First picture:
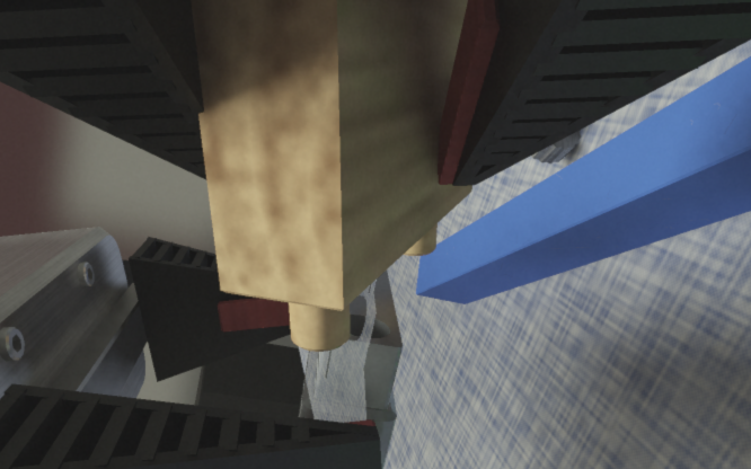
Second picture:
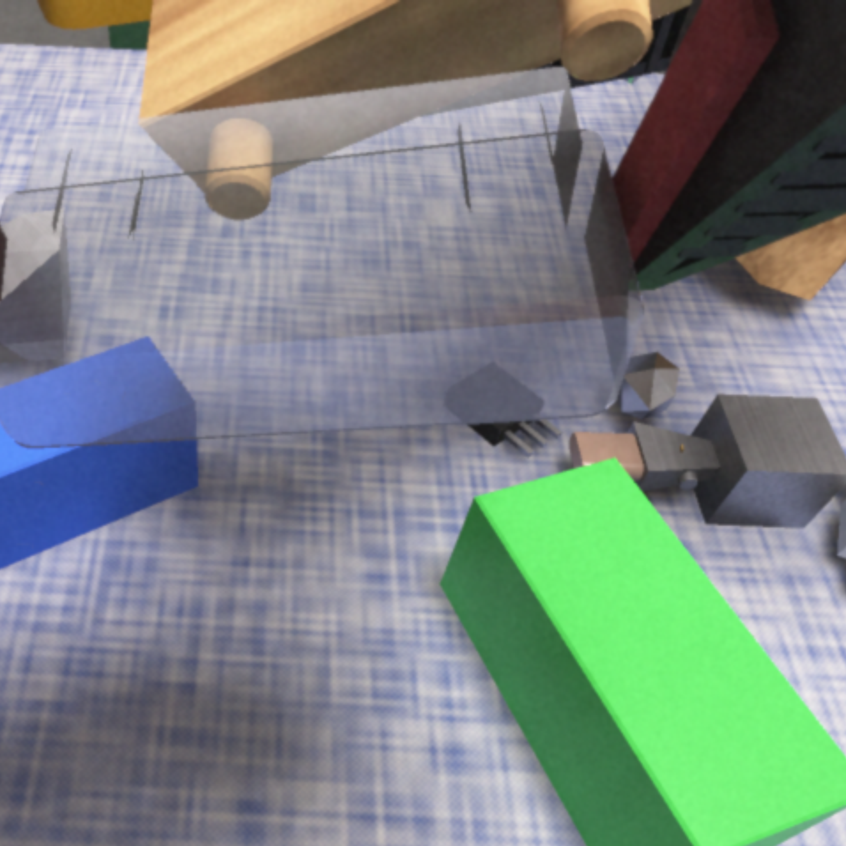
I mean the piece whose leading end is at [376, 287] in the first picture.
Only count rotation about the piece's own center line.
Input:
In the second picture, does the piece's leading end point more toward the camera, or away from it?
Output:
toward
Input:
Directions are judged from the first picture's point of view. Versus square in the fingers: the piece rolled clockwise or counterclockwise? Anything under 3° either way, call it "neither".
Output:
clockwise
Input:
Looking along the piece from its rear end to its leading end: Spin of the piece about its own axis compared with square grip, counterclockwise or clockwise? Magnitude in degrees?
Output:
clockwise, 23°
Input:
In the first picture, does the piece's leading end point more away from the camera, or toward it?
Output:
away
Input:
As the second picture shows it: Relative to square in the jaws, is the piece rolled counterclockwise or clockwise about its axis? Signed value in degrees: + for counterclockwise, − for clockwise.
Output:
23
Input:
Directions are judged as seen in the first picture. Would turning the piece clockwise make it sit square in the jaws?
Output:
no
